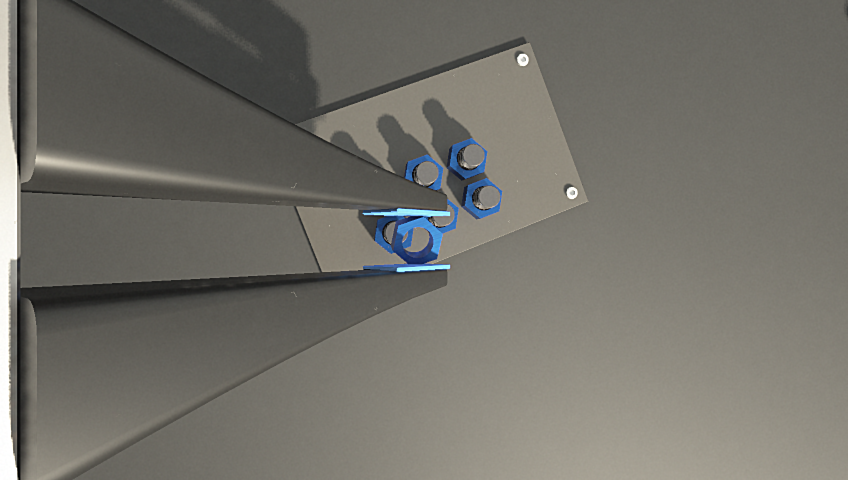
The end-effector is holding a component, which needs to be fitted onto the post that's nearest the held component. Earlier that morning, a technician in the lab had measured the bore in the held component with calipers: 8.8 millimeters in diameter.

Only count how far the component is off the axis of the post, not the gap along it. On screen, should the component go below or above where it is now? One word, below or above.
above
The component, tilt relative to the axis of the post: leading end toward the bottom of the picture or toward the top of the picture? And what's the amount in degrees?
Up, 12°
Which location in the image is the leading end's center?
(414, 237)
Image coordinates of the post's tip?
(396, 232)
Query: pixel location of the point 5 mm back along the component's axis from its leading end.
(417, 241)
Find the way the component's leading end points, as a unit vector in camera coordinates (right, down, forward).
[-0.17, -0.21, 0.96]
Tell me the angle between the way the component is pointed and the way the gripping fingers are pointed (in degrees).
52°
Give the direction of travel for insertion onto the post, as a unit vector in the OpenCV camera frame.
[-0.14, 0.00, 0.99]
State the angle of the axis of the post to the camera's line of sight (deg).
5°
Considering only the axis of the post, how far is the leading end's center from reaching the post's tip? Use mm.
Unclear when looking along the axis: about 15 to 33 mm. A look from the side would help.
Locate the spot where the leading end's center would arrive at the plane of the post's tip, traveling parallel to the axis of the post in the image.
(405, 237)
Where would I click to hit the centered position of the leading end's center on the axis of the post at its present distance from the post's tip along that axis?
(403, 231)
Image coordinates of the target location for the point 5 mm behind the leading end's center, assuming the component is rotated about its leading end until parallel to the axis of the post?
(416, 237)
